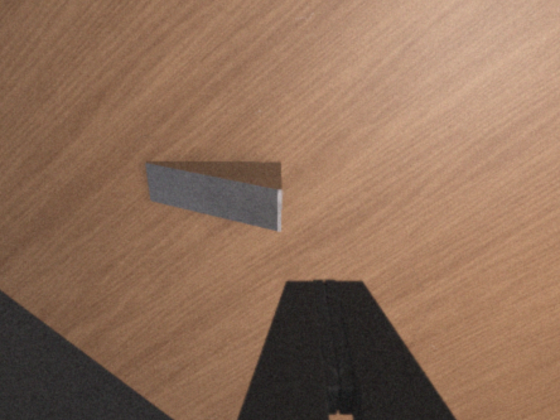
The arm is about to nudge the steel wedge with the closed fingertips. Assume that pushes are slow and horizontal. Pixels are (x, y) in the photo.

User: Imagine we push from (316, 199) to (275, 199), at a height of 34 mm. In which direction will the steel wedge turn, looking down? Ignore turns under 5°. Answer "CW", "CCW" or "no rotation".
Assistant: no rotation
